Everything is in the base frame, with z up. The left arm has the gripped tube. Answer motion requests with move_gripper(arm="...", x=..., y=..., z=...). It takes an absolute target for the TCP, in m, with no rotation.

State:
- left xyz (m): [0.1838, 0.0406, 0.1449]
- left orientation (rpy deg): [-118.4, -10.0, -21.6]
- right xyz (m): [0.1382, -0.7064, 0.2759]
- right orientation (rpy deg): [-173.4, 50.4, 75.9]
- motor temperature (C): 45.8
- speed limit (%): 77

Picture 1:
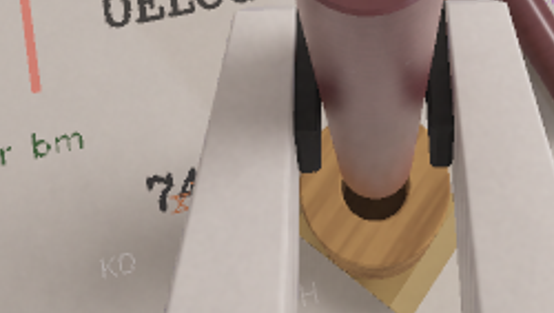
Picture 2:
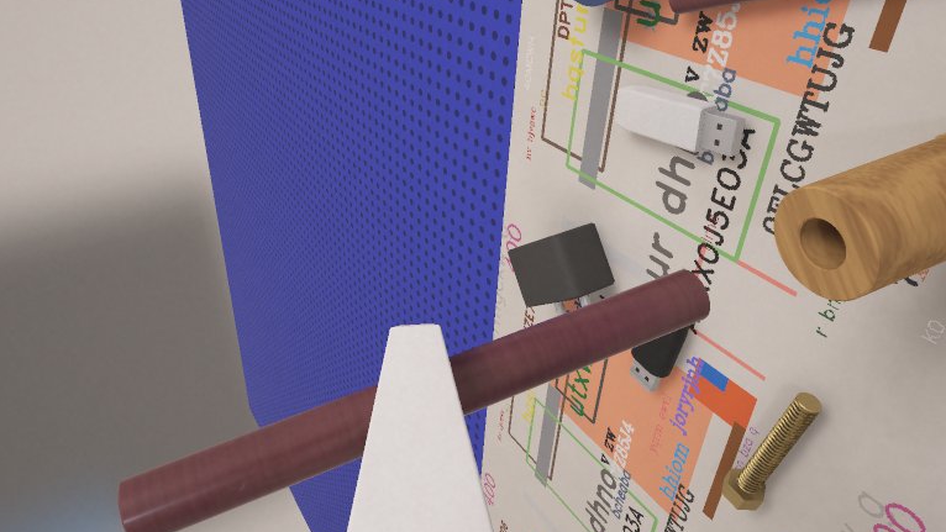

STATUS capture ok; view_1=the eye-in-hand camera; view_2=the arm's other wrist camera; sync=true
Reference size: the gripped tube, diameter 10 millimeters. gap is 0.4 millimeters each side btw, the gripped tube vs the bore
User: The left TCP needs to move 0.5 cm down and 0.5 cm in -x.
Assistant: move_gripper(arm="left", x=0.1788, y=0.0406, z=0.1399)
